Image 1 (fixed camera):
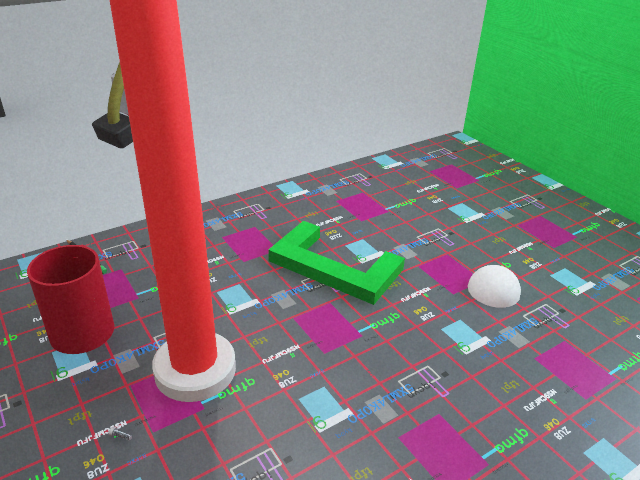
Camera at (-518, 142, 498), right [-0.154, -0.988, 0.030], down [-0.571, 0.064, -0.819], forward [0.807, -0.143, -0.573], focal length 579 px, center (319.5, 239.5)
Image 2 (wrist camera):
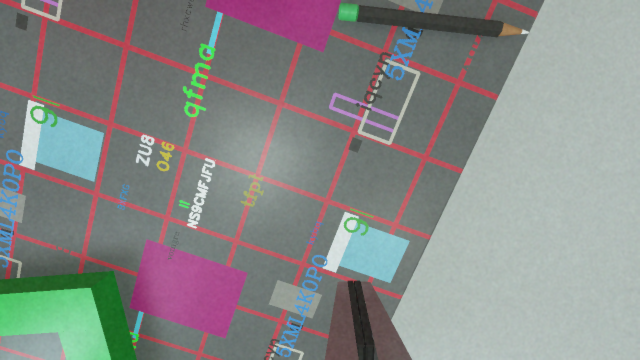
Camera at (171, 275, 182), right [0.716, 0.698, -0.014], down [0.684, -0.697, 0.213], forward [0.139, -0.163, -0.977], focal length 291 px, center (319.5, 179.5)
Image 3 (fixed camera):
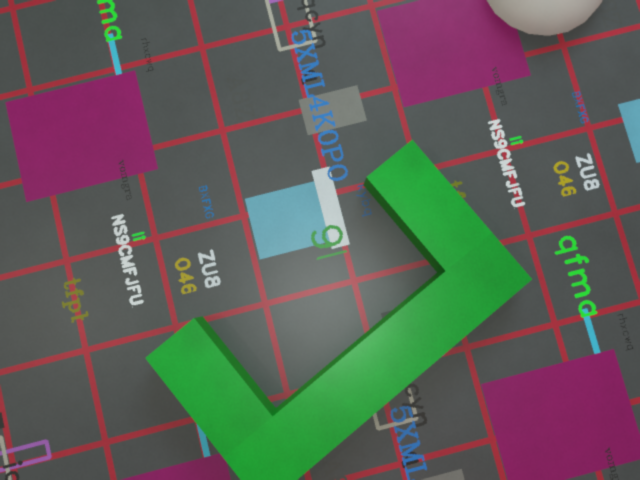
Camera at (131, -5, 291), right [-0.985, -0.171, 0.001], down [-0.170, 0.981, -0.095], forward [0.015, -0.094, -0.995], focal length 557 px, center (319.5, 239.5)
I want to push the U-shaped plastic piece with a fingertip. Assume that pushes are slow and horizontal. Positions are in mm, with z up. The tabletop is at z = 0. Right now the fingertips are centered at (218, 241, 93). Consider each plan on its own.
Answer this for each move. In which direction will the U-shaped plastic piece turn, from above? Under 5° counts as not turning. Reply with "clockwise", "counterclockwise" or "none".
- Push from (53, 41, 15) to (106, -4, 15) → counterclockwise
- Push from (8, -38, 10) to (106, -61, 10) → counterclockwise
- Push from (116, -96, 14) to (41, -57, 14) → clockwise
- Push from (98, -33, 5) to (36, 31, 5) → clockwise
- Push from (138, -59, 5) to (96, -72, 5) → clockwise
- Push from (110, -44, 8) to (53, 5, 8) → clockwise
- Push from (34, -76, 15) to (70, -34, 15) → none
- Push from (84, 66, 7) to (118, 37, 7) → clockwise
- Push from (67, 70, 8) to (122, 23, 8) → clockwise
